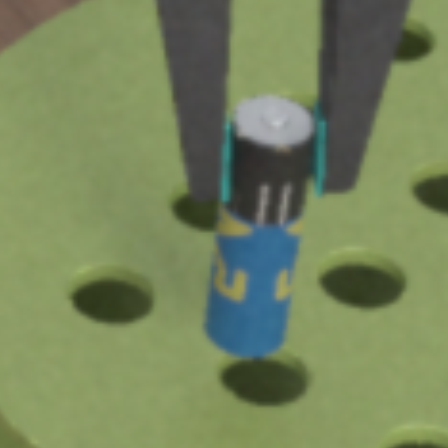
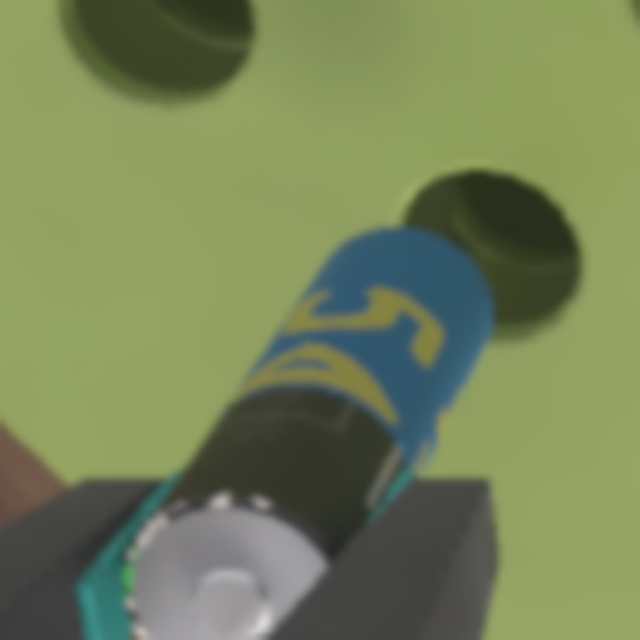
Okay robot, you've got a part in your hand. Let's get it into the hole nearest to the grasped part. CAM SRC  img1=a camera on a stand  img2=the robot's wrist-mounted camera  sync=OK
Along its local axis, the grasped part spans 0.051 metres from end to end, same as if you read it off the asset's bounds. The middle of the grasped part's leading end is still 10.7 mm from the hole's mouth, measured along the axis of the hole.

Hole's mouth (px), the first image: x=263, y=373
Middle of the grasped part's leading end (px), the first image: x=244, y=331
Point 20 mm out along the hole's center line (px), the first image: x=270, y=293
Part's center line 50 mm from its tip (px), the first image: x=274, y=120
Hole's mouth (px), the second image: x=486, y=257
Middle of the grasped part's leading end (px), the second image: x=404, y=306
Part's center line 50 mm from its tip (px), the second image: x=234, y=597
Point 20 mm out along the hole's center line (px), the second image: x=426, y=349
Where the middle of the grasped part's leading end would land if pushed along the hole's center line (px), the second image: x=437, y=258
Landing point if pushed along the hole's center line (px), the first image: x=240, y=373
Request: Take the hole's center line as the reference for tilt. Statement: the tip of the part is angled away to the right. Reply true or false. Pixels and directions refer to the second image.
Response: false
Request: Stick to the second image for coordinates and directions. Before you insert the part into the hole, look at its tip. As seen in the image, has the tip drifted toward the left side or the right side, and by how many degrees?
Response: The left side, 3 degrees
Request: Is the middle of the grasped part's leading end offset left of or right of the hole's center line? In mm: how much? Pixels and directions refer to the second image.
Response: Left, 4.1 mm
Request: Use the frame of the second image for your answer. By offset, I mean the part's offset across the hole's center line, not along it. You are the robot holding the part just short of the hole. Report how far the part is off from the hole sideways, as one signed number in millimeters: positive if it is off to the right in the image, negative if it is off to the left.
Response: -4.1 mm
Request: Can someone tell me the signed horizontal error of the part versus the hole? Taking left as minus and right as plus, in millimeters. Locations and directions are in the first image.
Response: -4.0 mm
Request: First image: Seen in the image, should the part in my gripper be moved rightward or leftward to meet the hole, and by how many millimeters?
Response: Rightward, 4.0 mm
